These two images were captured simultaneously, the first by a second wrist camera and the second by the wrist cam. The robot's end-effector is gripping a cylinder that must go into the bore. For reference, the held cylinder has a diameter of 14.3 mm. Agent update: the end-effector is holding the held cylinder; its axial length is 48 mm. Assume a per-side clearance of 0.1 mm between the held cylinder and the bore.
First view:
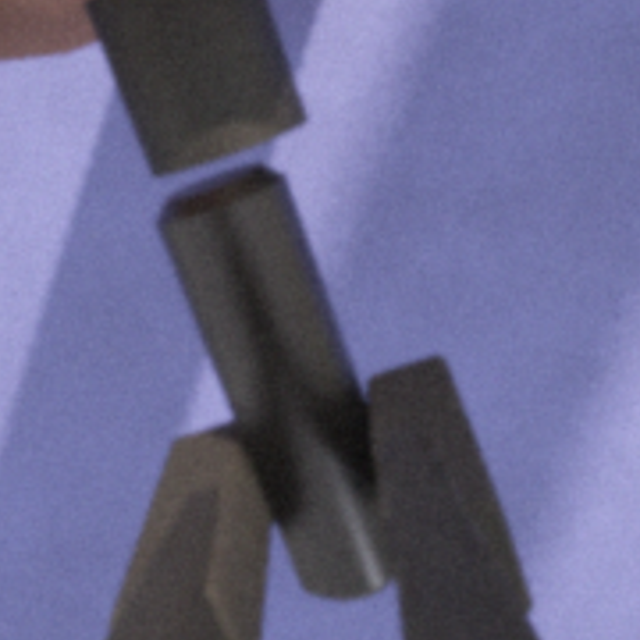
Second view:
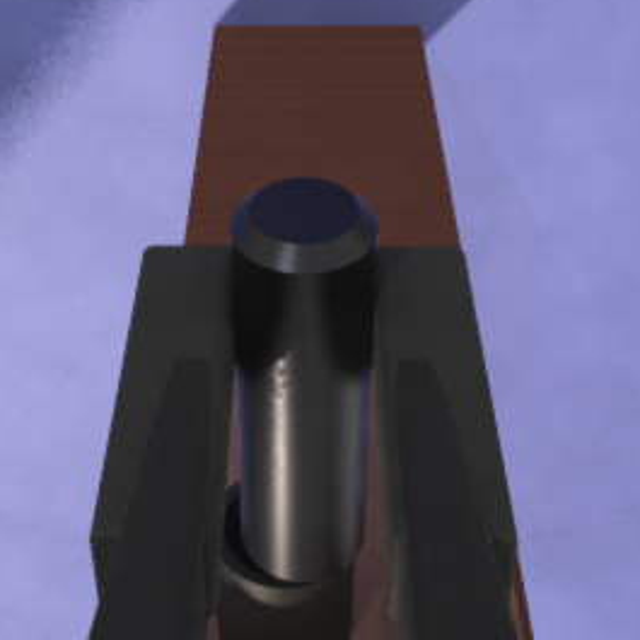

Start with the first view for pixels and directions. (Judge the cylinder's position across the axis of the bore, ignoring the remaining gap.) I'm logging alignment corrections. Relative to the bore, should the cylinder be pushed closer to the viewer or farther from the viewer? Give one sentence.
It should be pushed farther from the viewer.

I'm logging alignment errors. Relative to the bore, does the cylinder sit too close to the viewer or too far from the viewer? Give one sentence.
It sits too close to the viewer.

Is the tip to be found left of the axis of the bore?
yes

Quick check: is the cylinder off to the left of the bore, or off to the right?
It's off to the left.
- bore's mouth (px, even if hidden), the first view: [230, 148]
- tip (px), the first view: [213, 180]
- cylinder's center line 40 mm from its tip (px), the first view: [340, 516]
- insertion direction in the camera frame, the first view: [-0.33, -0.90, -0.28]
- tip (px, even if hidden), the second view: [303, 537]
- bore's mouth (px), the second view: [283, 524]
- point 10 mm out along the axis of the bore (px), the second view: [283, 466]
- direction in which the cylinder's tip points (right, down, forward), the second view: [0.01, 0.87, 0.50]
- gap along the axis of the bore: 2.2 mm
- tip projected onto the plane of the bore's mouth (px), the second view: [303, 550]
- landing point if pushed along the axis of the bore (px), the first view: [205, 160]
